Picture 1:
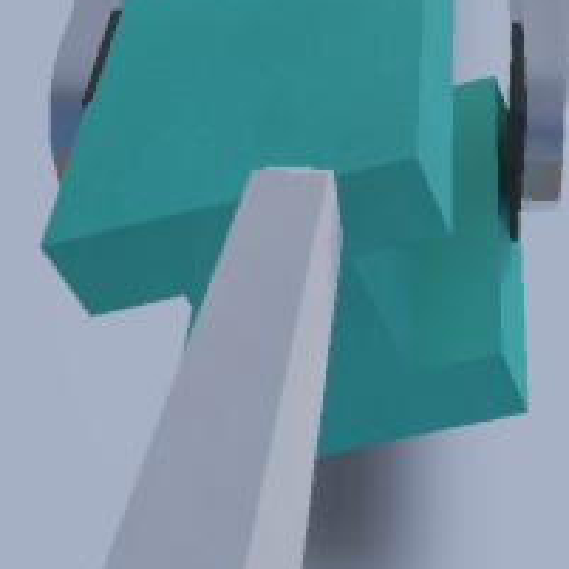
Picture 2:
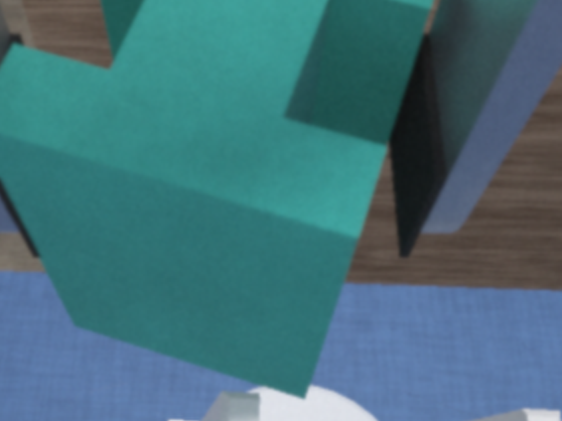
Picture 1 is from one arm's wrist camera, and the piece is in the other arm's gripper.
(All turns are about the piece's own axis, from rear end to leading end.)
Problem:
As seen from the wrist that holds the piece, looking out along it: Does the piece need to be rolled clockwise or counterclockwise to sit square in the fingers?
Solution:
counterclockwise
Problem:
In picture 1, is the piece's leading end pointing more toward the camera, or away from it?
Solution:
toward
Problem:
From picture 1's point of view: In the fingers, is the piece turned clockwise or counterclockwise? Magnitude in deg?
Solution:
counterclockwise, 19°
